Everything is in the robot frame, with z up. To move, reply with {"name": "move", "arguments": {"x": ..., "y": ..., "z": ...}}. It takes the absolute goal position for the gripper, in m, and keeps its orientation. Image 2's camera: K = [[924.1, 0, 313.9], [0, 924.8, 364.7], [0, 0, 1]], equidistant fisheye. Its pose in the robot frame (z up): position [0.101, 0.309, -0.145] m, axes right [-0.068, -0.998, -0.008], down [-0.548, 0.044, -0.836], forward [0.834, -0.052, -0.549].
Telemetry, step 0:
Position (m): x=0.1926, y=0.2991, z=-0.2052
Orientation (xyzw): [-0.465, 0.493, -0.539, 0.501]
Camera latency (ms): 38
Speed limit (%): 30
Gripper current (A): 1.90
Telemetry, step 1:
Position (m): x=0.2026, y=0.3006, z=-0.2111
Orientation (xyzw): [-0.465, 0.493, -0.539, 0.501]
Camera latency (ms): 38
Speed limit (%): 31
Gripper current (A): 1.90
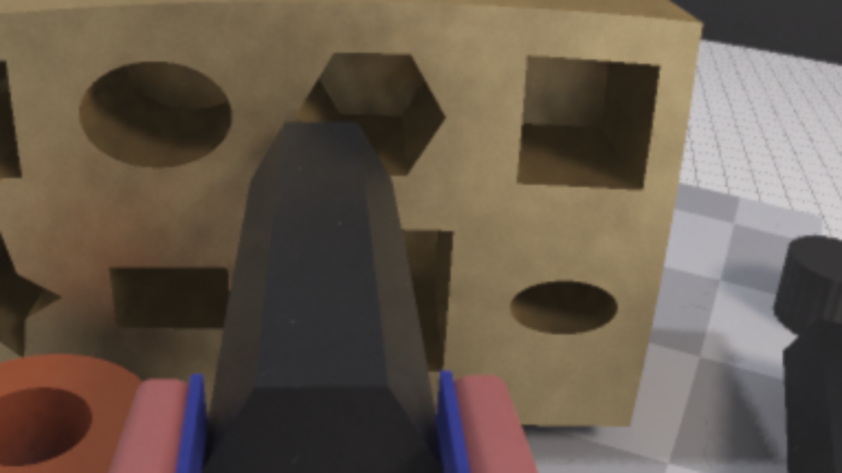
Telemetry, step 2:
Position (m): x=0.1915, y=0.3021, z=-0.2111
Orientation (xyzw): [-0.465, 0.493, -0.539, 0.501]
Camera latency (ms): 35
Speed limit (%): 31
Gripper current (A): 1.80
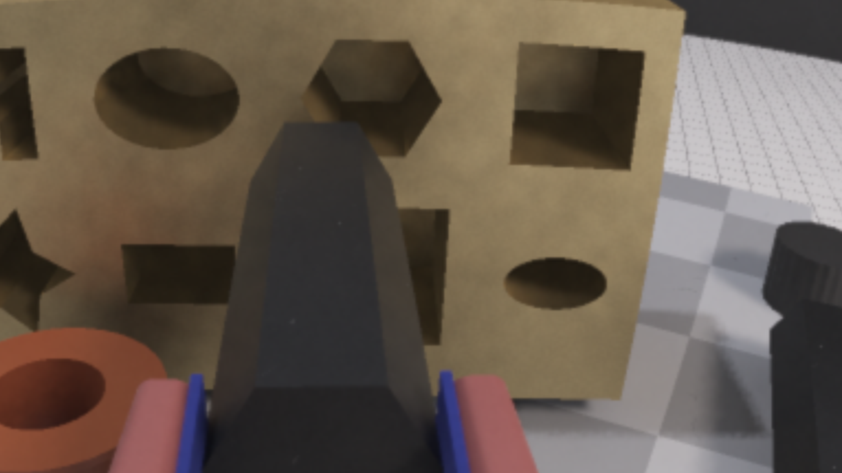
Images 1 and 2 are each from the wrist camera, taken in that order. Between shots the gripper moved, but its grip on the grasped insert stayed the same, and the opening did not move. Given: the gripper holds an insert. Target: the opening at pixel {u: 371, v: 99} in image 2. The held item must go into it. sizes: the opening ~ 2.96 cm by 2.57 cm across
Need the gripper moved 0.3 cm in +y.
{"name": "move", "arguments": {"x": 0.1915, "y": 0.3051, "z": -0.2111}}

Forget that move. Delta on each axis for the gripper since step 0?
x=-0.0011, y=0.0030, z=-0.0059

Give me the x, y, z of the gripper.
x=0.1915, y=0.3021, z=-0.2111
